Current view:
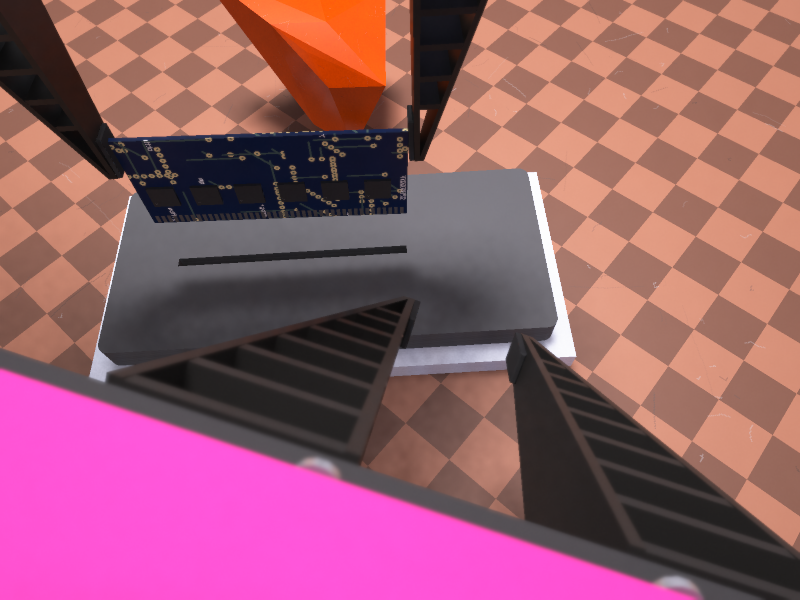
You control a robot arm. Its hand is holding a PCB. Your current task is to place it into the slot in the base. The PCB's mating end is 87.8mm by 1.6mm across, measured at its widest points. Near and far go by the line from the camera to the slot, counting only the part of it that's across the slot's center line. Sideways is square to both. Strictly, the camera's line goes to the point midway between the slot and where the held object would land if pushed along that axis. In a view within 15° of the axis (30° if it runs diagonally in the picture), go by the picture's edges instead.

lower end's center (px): (281, 216)
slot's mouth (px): (292, 255)
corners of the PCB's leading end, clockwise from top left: (161, 219), (400, 210), (400, 214), (161, 223)
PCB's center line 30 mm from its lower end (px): (265, 155)
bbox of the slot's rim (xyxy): [179, 245, 406, 266]
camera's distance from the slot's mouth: 23.5 cm
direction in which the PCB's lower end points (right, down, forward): [0.00, 0.50, 0.87]
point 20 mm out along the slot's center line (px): (282, 225)
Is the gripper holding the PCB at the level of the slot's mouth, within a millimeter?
no
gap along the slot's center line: 27.0 mm
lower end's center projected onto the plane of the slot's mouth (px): (295, 259)
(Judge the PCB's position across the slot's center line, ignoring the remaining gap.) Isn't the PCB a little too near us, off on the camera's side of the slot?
Yes
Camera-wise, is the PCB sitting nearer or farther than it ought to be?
nearer
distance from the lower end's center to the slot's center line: 2.1 mm
